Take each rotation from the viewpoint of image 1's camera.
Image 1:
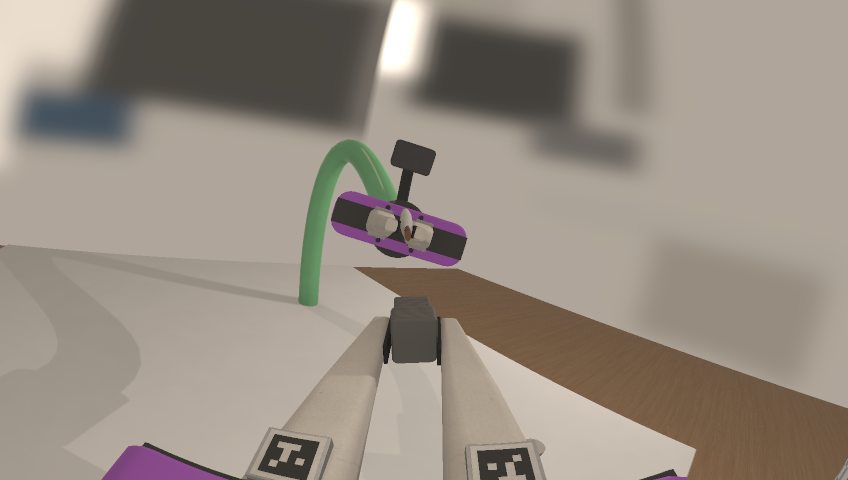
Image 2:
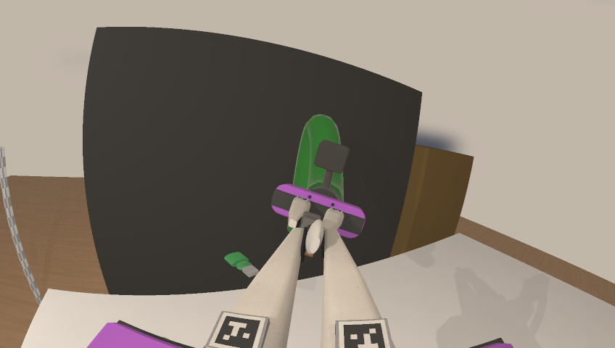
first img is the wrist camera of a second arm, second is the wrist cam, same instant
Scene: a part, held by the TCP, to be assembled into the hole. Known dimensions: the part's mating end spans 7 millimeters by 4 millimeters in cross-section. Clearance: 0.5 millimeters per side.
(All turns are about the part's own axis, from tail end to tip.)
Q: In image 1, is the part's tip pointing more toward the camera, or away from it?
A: Toward
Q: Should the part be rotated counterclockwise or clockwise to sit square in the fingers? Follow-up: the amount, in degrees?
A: Clockwise, 20.1 degrees
